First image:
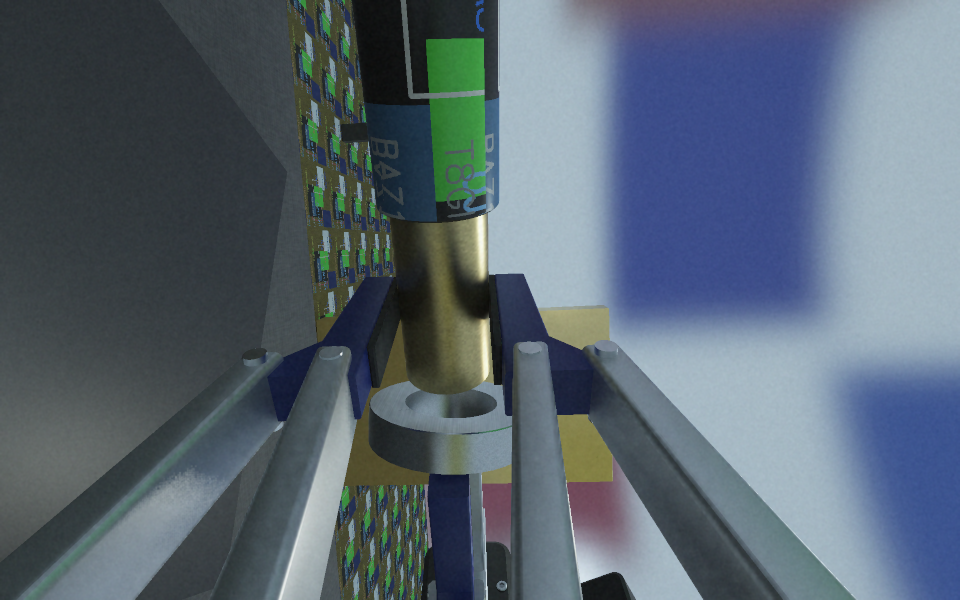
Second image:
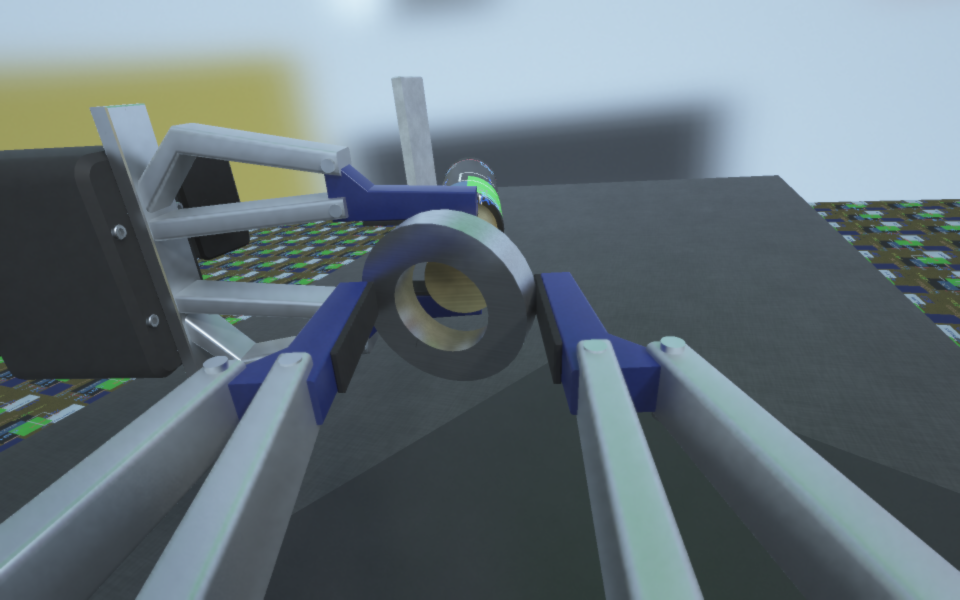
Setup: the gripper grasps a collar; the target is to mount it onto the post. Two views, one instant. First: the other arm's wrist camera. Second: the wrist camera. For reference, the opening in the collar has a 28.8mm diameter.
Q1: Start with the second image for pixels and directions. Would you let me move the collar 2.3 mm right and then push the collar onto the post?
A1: Not yet. Tilt the collar's tail end 19.7 degrees right and 7.2 degrees to the near side, pivoting on its leading end. Then make that move, and slide it straight on.
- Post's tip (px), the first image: (448, 368)
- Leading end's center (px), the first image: (451, 401)
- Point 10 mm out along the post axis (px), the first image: (449, 393)
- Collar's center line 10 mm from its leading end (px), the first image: (450, 431)
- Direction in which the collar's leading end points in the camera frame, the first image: [0.04, -0.99, -0.12]
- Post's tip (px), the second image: (463, 277)
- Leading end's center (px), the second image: (455, 290)
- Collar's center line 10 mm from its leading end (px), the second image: (441, 306)
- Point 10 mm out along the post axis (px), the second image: (463, 290)
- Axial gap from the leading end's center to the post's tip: 11.1 mm
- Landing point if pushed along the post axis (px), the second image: (456, 276)
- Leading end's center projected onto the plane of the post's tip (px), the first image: (449, 372)
